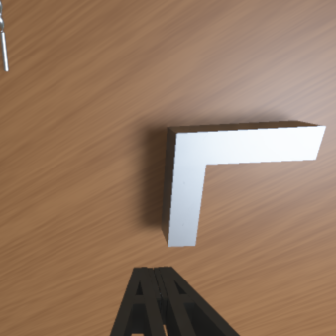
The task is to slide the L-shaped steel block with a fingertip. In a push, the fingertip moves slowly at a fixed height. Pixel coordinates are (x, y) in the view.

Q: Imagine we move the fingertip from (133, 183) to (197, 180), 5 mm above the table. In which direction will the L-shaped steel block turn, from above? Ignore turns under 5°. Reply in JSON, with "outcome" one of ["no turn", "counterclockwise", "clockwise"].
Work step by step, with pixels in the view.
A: In the view, it goes mostly right.
The center of mass is at (212, 167). Projected to the push's height, it's at (207, 163).
The push's line passes below the center of mass.
Pushing right, below the center of mass, turns it counterclockwise.
Answer: {"outcome": "counterclockwise"}
